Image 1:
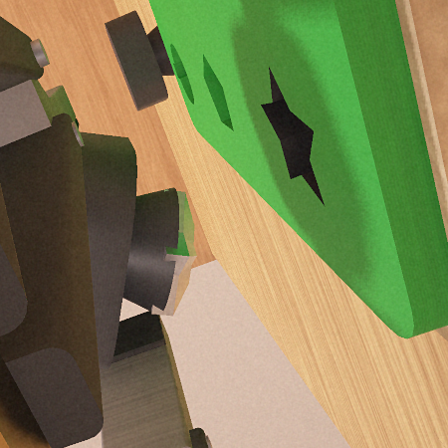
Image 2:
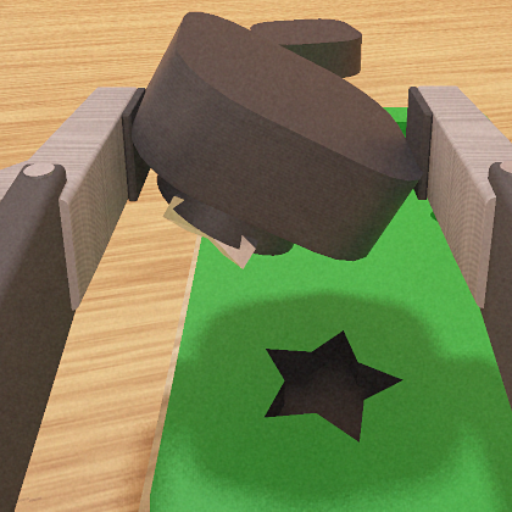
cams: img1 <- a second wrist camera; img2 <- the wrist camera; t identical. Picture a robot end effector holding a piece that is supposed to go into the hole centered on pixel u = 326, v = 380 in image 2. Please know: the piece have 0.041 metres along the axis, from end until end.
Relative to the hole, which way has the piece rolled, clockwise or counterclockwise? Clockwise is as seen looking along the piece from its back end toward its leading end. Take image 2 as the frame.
Counterclockwise

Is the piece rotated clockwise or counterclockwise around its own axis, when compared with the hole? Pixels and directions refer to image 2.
Counterclockwise

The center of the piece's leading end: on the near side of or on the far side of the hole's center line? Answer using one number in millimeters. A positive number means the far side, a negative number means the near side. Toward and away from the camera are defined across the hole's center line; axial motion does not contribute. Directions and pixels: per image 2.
14.7

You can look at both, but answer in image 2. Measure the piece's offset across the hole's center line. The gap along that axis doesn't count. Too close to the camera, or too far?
Too far.

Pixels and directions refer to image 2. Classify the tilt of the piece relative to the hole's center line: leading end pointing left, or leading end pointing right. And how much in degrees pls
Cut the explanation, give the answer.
Left, 29°

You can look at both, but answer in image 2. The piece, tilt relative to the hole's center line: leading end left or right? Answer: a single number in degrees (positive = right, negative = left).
-29
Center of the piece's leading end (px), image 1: [189, 253]
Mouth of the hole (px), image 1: [290, 137]
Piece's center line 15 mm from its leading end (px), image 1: [136, 248]
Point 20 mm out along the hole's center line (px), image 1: [208, 169]
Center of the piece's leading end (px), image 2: [214, 230]
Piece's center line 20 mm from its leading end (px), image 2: [254, 163]
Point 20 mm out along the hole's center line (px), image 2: [328, 308]
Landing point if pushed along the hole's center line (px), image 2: [218, 338]
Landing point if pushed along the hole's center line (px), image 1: [297, 214]

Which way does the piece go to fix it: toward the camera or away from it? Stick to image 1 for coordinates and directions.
Toward the camera, 23.7 mm.

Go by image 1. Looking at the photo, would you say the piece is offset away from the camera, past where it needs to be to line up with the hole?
Yes
